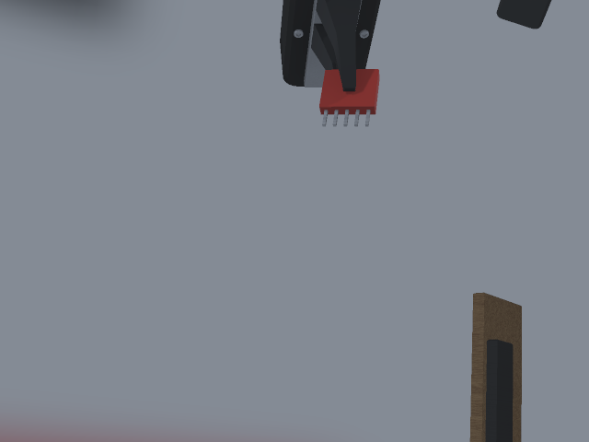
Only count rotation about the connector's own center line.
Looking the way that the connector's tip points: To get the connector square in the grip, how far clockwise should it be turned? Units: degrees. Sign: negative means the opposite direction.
-14
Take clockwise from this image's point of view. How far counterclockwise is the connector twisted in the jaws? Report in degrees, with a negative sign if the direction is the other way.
+14
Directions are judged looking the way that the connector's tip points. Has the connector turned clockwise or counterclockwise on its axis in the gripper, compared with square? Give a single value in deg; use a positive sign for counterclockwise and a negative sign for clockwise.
-14
